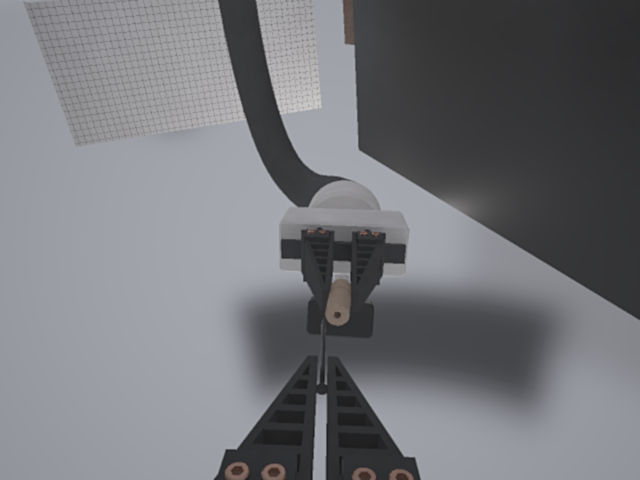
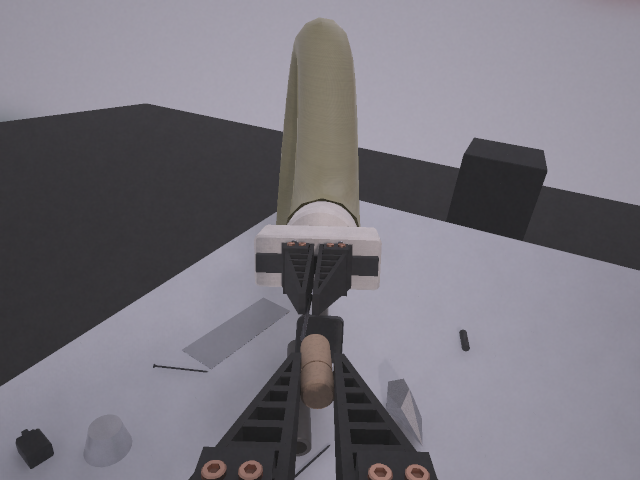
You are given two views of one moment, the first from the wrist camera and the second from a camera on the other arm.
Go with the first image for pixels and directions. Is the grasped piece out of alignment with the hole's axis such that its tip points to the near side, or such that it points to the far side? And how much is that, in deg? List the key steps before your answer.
If it were straight, the grasped piece would be seen about 29° from end-on
It's seen about 26° from end-on
Its tail end leans 29 - 26 = 3° to the near side, so its tip points to the far side
Answer: far side, 3°

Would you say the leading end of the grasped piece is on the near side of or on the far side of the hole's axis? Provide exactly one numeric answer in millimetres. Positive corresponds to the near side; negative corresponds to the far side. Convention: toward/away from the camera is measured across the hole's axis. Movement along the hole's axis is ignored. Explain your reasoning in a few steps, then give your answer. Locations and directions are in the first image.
Tip at (324, 318), hole at (337, 315)
Gap along the axis ≈ 12.6 mm
Pushed straight in, it lands at (326, 306)
Its miss has a component of 6.7 px to the near side
Scale that way ≈ 1.75 px/mm
Offset = 6.7 / 1.75 = 3.8 mm
Answer: 3.8

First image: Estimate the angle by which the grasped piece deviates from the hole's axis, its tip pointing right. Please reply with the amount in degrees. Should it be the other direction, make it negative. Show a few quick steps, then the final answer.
Tip at (324, 318)
50 mm back along its center line: (322, 378)
If it were straight, that would be at (310, 383)
The difference has a component of 10.6 px right
At about 2.72 px/mm, that's 10.6 / 2.72 = 3.9 mm
Its tail end leans asin(3.9 / 50) = 4° that way, so its tip points left
Answer: -4

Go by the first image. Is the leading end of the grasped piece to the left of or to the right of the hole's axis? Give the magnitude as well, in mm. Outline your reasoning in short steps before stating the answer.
Tip at (324, 318), hole at (337, 315)
Gap along the axis ≈ 12.6 mm
Pushed straight in, it lands at (326, 306)
Its miss has a component of 12.2 px left
Scale that way ≈ 1.97 px/mm
Offset = 12.2 / 1.97 = 6.2 mm
Answer: left, 6.2 mm
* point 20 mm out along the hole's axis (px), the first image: (334, 335)
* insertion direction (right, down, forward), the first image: [0.12, -0.32, 0.94]
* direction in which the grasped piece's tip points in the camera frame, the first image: [0.03, -0.27, 0.96]
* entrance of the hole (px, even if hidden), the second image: (315, 346)
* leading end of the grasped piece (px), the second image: (301, 341)
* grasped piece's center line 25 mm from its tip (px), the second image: (306, 319)
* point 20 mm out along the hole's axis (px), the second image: (314, 324)
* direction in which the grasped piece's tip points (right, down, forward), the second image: [-0.06, 0.22, -0.97]
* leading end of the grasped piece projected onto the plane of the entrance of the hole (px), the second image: (301, 356)

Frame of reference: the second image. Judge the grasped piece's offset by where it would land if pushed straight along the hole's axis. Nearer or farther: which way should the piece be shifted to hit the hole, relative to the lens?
Nearer
